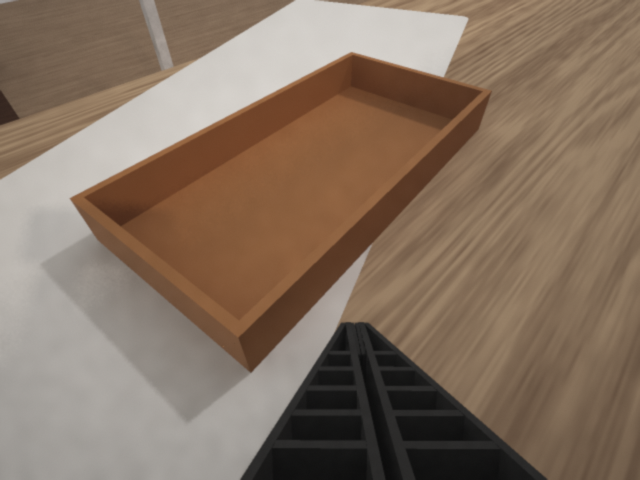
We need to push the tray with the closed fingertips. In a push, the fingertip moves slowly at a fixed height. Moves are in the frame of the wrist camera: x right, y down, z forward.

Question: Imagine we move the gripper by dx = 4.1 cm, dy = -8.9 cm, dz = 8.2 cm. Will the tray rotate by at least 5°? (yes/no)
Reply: yes

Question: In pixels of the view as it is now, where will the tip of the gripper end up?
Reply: (414, 137)

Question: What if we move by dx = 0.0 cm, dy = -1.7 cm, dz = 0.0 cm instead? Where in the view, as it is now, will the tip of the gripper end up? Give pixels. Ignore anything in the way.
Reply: (354, 288)
